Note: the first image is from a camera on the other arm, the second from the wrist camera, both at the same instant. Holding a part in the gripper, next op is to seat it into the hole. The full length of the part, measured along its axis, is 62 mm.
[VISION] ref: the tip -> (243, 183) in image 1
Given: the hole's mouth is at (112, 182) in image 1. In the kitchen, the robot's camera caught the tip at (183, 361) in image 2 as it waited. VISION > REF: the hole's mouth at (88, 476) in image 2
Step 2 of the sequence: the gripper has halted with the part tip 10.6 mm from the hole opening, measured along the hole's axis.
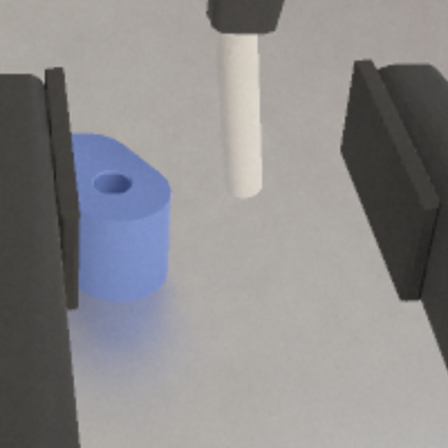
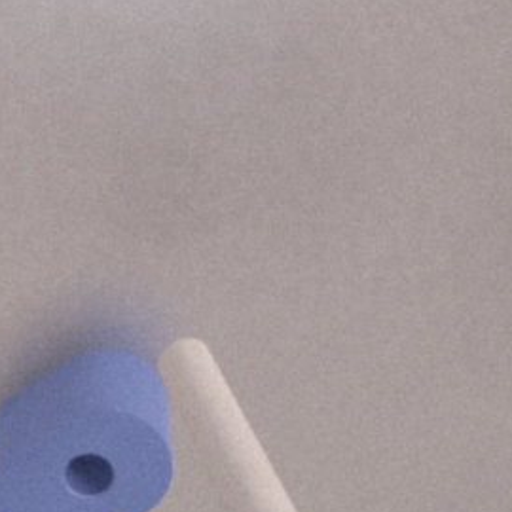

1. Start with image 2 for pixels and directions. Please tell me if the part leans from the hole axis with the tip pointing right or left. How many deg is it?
Left, 13°
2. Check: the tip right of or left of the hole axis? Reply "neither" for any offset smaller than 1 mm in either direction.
Right
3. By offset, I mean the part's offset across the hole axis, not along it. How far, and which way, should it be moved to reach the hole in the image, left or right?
16 mm left
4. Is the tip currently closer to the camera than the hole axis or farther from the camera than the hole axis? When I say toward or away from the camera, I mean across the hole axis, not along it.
Closer
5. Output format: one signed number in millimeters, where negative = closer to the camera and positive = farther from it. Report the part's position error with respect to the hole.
-27
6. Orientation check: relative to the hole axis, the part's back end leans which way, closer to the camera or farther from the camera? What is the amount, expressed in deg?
Farther, 8°
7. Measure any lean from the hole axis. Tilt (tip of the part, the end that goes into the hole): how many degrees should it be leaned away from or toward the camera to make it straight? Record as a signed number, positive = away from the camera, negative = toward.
8°
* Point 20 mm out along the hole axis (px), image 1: (113, 109)
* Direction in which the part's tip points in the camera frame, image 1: [0.16, 0.73, 0.67]
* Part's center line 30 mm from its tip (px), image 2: (245, 482)
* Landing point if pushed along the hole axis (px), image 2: (180, 331)
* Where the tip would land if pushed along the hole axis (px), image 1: (240, 222)
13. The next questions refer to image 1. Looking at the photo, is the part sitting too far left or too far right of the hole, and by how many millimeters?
Too far right, 29 mm
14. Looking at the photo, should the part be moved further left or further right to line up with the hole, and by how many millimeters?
Further left, 29 mm
